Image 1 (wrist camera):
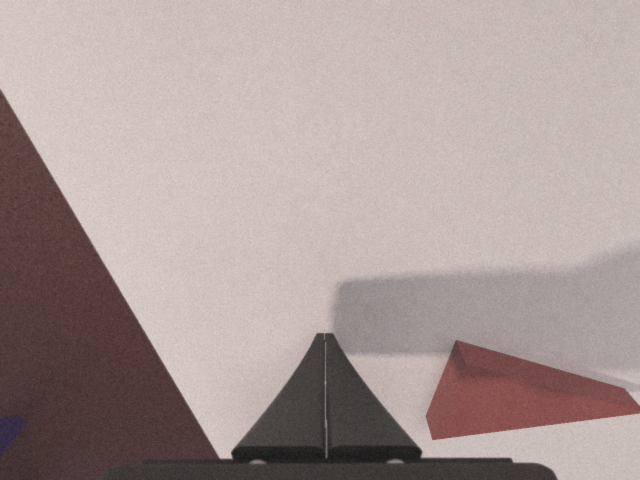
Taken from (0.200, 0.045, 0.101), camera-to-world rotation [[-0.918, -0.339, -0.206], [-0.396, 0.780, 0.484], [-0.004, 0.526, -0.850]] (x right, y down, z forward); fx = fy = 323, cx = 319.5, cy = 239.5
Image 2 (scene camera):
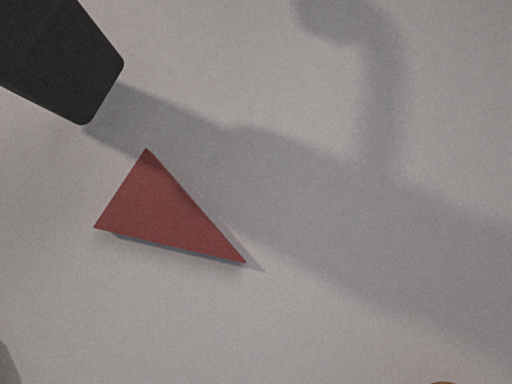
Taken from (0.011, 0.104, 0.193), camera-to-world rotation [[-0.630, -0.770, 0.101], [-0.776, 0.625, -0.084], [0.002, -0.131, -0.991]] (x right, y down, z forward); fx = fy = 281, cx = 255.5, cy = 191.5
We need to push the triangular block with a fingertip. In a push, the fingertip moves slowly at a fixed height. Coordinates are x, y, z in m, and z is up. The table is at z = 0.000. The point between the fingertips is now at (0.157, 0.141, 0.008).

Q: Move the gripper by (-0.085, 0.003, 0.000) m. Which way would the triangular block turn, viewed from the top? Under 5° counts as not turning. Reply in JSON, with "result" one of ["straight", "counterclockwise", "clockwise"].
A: {"result": "straight"}
